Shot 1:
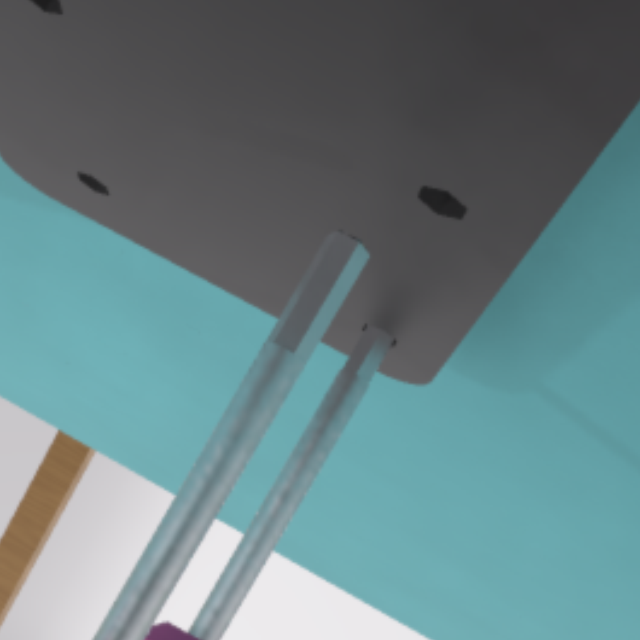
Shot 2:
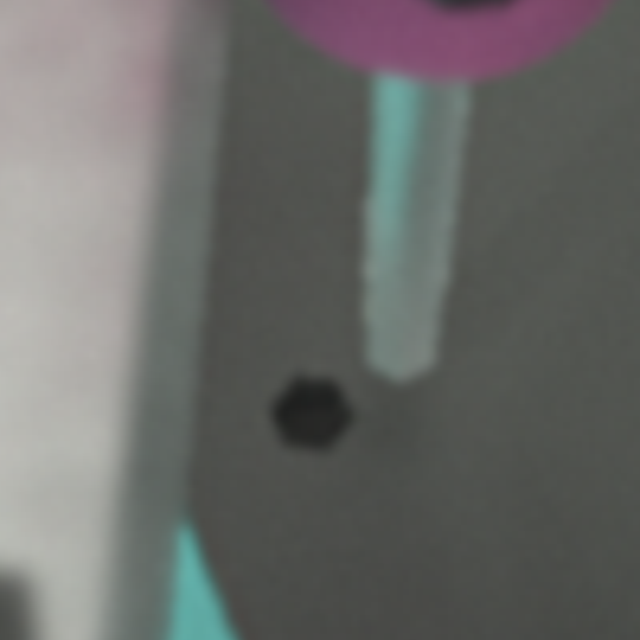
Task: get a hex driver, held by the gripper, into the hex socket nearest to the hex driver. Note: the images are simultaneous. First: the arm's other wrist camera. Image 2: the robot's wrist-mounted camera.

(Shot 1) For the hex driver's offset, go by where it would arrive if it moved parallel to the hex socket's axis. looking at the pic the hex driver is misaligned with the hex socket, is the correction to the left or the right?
to the right
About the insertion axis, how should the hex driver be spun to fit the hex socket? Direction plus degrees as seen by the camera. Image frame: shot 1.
CCW 23°
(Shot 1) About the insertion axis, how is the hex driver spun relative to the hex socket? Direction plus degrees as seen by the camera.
CW 23°
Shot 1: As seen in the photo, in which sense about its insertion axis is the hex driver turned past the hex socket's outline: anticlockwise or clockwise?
clockwise
